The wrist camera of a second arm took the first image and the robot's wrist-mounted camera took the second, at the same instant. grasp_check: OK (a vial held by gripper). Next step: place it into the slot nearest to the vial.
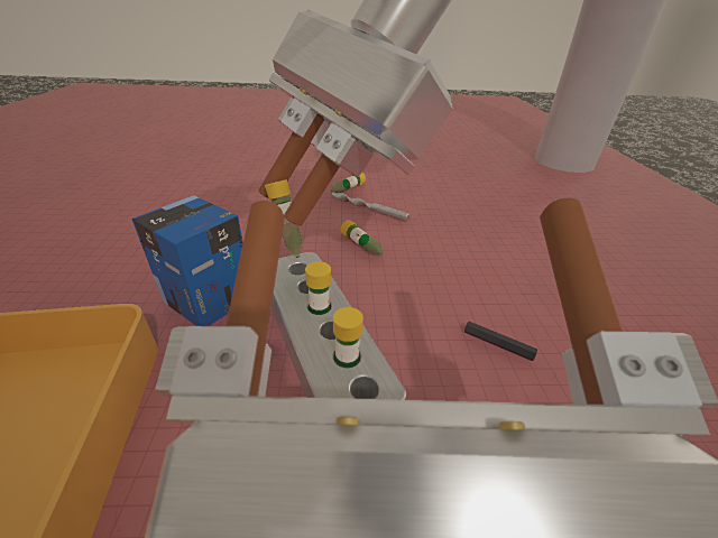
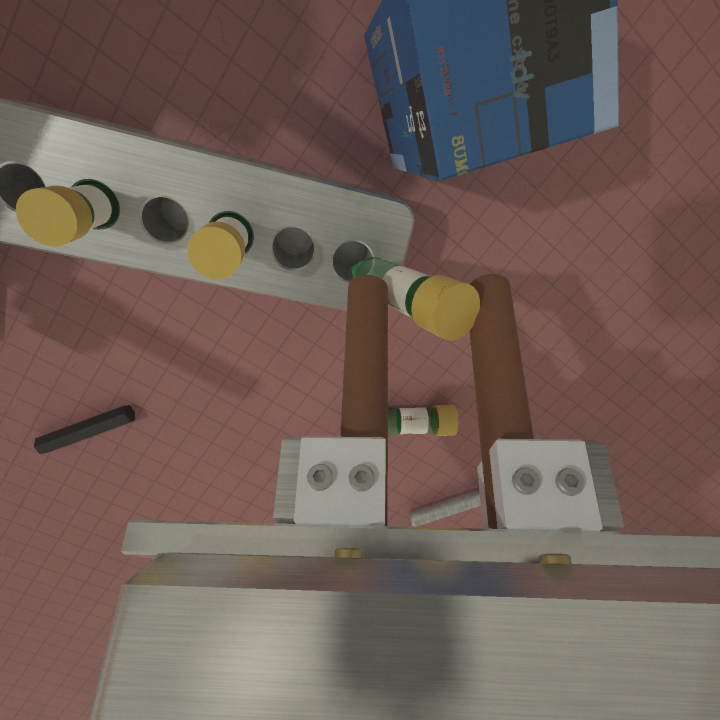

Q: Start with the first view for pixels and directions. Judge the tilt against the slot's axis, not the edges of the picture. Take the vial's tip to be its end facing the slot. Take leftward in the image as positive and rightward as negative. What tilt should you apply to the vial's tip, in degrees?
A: 11.7°

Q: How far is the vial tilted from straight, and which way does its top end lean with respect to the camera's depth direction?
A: 20.8 degrees, top end away from the camera
